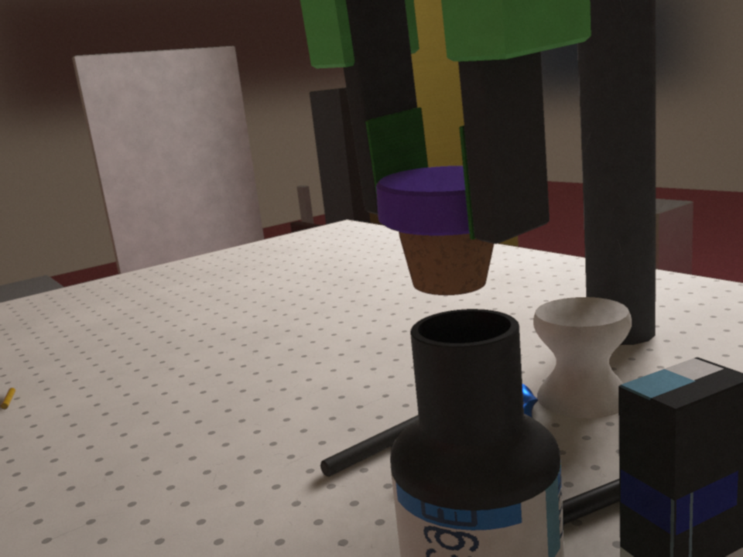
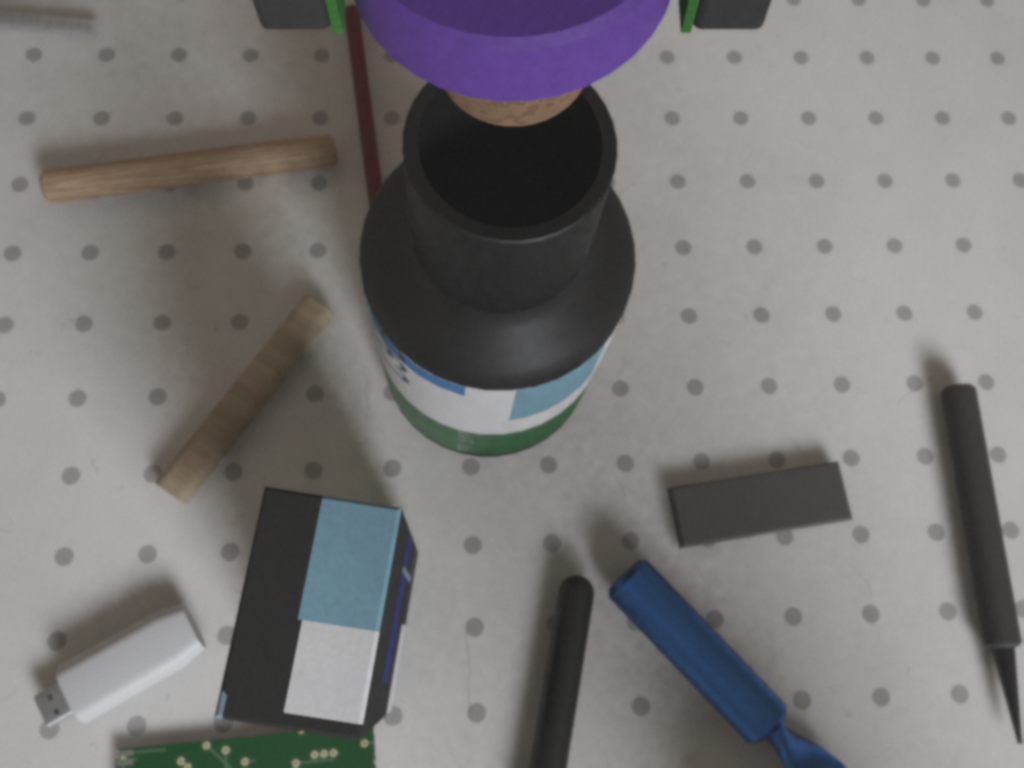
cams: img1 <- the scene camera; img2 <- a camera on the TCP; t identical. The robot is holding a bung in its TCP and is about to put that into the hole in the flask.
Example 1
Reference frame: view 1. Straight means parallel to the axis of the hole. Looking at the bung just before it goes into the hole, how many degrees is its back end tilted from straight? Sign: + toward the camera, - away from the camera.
+3°

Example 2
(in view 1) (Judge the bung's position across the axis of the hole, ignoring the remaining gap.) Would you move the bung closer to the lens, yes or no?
No

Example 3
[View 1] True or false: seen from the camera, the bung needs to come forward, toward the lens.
False

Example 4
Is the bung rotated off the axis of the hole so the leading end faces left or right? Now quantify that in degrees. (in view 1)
Left, 2°

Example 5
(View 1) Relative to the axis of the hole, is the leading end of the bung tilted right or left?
Left
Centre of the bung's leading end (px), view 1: (449, 282)
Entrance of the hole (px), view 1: (464, 326)
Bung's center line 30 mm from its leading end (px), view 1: (445, 180)
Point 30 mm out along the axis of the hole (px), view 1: (456, 228)
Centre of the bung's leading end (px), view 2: (513, 57)
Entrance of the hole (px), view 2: (510, 142)
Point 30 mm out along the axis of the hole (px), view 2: (524, 18)
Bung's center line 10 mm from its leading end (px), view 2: (513, 11)
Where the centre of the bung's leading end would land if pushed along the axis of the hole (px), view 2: (507, 114)
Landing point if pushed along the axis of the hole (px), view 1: (453, 330)
